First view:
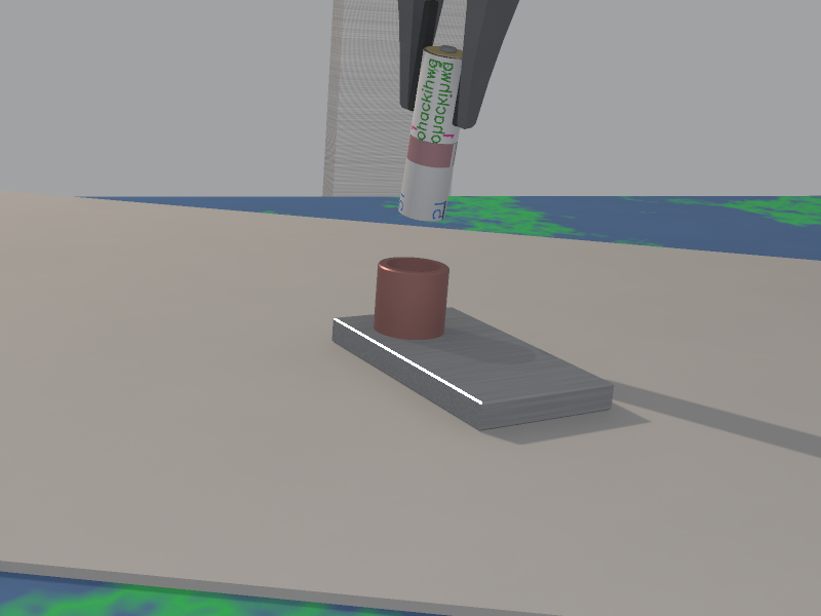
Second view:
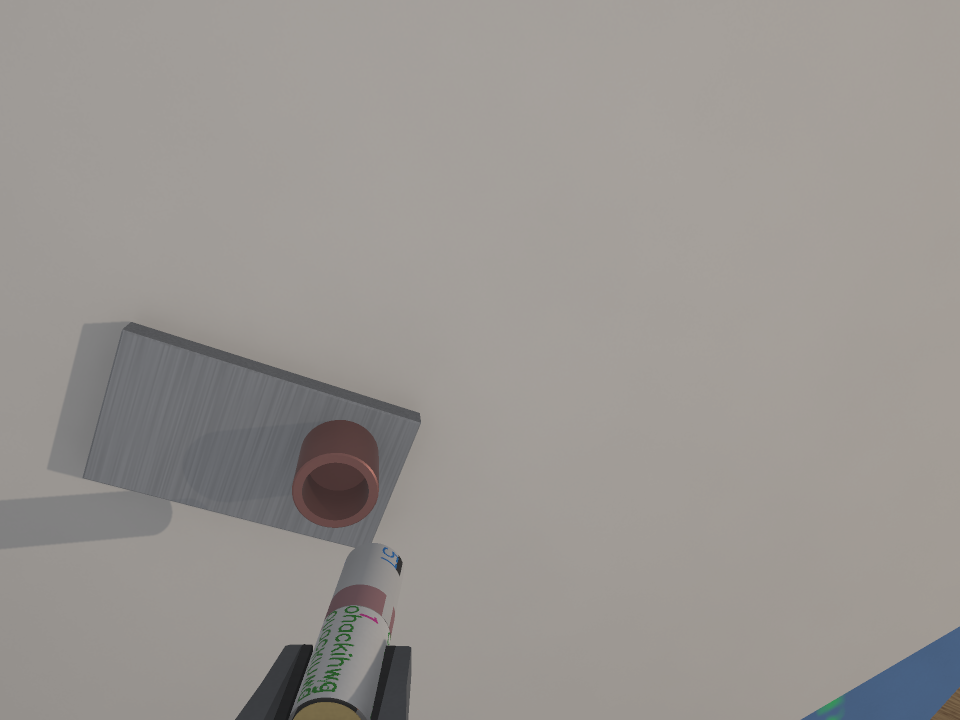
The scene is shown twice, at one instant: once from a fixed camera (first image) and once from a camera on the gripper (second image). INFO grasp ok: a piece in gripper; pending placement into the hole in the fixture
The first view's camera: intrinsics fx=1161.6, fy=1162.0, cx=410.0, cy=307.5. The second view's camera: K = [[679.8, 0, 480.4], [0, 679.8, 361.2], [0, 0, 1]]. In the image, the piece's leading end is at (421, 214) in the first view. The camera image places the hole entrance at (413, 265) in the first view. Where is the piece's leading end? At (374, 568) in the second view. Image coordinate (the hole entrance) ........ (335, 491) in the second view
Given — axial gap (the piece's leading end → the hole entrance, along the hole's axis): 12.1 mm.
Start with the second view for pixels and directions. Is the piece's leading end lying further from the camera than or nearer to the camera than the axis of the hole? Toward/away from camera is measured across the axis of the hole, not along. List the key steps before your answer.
The second view: tip at (374, 568), hole at (335, 491)
The first view: tip at (421, 214), hole at (413, 265)
Let g be the gap along the axis, d the offset away from the second view's camera, and s the offset to the right in the second view
s ≈ 10.3 mm
In the second view it looks 17.3 mm out along the axis: 0.51 g + 0.86 d - 0.05 s = 17.3
In the first view it looks 15.6 mm out along the axis: 0.97 g + 0.17 d + 0.15 s = 15.6
Solving: g = 12.1 mm, d = 13.5 mm
So: further
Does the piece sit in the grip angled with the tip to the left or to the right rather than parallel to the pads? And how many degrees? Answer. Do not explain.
0°
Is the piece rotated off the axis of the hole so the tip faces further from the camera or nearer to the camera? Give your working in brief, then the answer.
Tip at (374, 568)
30 mm back along its center line: (350, 653)
If it were straight, that would be at (374, 661)
The difference has a component of 7.0 px nearer to the camera
At about 4.04 px/mm, that's 7.0 / 4.04 = 1.7 mm
Its back end leans asin(1.7 / 30) = 3° that way, so its tip points further from the camera
So: further
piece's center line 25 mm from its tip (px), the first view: (434, 135)
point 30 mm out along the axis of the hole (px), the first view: (421, 163)
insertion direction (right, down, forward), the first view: [-0.07, 0.96, 0.26]
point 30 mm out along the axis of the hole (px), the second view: (327, 566)
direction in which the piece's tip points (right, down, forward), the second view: [0.01, -0.27, 0.96]
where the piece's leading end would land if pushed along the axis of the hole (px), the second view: (374, 539)
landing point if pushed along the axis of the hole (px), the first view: (418, 252)
